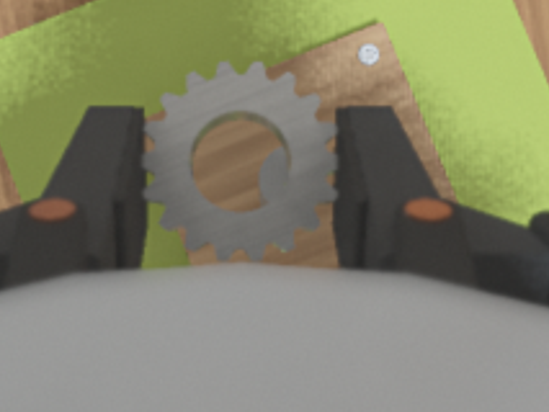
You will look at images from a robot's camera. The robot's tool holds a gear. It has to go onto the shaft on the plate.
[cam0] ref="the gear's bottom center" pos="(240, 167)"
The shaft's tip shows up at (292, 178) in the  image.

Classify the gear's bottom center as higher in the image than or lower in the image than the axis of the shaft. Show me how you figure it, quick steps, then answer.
Bottom at (240, 167), shaft at (292, 178)
Gap along the axis ≈ 34.6 mm
Pushed straight on, it lands at (243, 183)
Its miss has a component of 4.3 px down in the image
Scale that way ≈ 5.91 px/mm
Offset = 4.3 / 5.91 = 0.7 mm
Answer: lower
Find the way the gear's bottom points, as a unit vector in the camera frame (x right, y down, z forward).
[0.00, 0.05, 1.00]
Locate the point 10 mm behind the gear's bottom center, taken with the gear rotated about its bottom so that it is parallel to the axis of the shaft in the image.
(239, 161)
